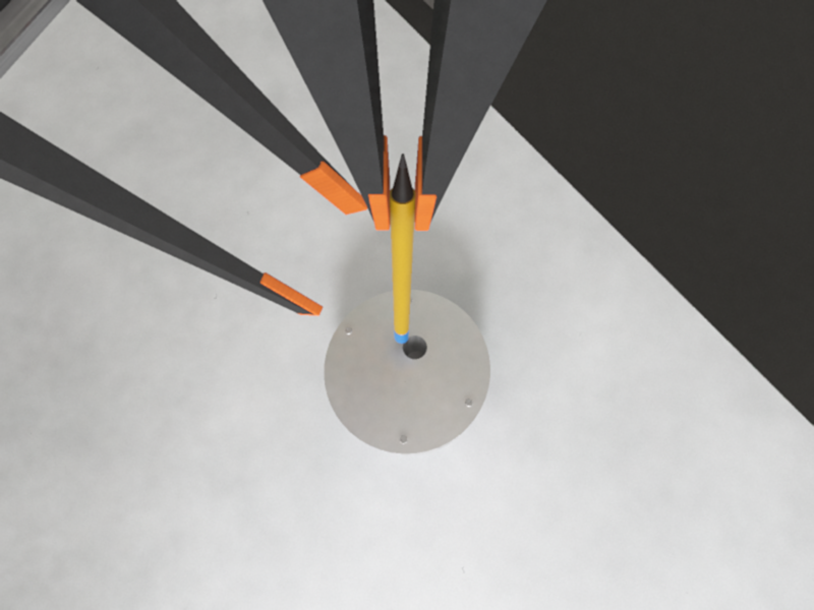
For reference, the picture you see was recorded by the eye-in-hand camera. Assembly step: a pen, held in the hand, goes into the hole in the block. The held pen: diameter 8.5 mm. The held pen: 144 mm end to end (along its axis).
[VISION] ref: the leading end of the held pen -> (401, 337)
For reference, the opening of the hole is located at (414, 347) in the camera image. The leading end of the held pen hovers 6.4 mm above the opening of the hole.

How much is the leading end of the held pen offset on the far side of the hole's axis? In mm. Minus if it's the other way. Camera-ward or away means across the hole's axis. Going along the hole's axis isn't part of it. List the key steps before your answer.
Bottom at (401, 337), hole at (414, 347)
Gap along the axis ≈ 6.4 mm
Pushed straight in, it lands at (402, 340)
Its miss has a component of 8.9 px further from the camera
Scale that way ≈ 1.57 px/mm
Offset = 8.9 / 1.57 = 5.7 mm
Answer: 5.7
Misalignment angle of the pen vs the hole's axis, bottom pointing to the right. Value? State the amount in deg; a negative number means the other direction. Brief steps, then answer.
Bottom at (401, 337)
50 mm back along its center line: (401, 300)
If it were straight, that would be at (395, 307)
The difference has a component of 7.6 px to the right
At about 2.04 px/mm, that's 7.6 / 2.04 = 3.7 mm
Its rear end leans asin(3.7 / 50) = 4° that way, so its bottom points to the left
Answer: -4
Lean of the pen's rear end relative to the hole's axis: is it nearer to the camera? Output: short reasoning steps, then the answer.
If it were straight, the pen would be seen about 17° from end-on
It's seen about 21° from end-on
Its rear end leans 21 - 17 = 4° further from the camera, so its bottom points nearer to the camera
Answer: No
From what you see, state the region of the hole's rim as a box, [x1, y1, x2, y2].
[402, 335, 427, 359]
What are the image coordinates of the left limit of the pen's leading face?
(396, 338)
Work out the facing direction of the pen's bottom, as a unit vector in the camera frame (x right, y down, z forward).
[-0.01, 0.43, 0.90]
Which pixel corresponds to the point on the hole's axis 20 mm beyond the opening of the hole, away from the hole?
(413, 337)
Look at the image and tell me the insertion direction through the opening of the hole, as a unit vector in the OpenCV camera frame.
[0.05, 0.37, 0.93]
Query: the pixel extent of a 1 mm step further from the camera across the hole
1.6
